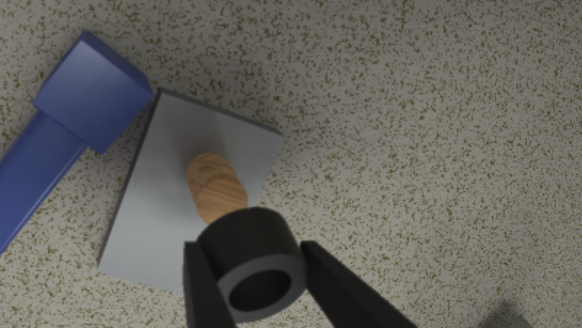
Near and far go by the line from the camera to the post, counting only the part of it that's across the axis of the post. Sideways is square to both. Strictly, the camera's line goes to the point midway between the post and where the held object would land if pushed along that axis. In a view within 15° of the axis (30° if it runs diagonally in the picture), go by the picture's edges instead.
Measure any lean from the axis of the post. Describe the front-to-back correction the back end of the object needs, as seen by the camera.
Leaning toward the camera
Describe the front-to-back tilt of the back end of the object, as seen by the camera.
Leaning away from the camera
